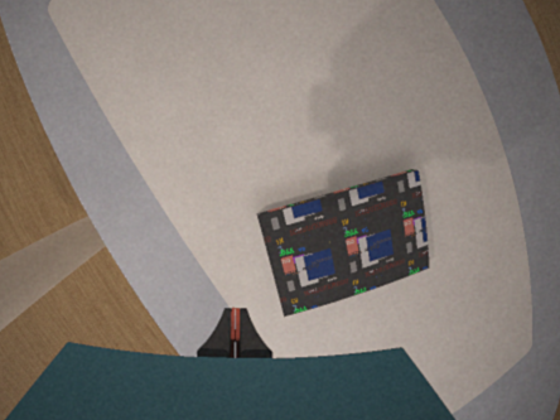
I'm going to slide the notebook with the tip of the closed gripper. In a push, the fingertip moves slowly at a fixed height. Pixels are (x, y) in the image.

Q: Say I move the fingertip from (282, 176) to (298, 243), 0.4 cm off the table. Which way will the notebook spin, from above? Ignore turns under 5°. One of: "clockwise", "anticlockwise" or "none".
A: anticlockwise
